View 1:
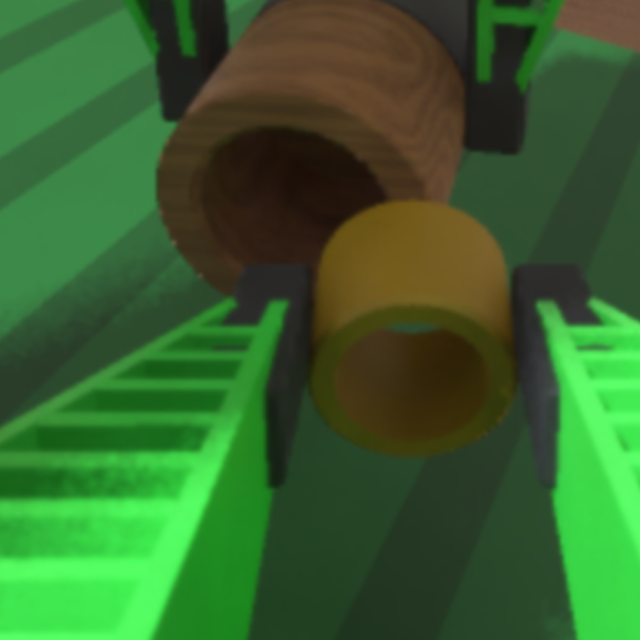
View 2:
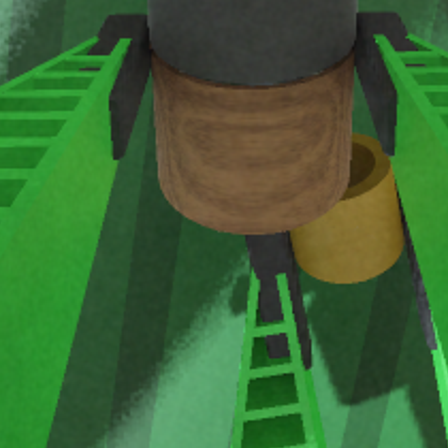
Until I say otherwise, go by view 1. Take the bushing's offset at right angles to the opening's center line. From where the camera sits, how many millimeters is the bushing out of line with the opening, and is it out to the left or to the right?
17 mm, to the right

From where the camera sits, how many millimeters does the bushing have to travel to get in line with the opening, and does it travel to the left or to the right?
17 mm, to the left

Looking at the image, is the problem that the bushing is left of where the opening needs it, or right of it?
It's right of it.

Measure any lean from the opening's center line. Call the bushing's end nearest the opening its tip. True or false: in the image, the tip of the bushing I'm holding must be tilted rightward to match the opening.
True

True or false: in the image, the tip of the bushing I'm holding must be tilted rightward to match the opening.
True

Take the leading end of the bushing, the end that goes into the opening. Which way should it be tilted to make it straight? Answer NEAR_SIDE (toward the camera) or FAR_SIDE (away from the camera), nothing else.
NEAR_SIDE

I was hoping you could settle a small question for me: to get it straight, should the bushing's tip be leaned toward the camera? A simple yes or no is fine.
Yes

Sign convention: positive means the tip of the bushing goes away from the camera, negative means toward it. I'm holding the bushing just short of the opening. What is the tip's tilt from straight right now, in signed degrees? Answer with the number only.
7
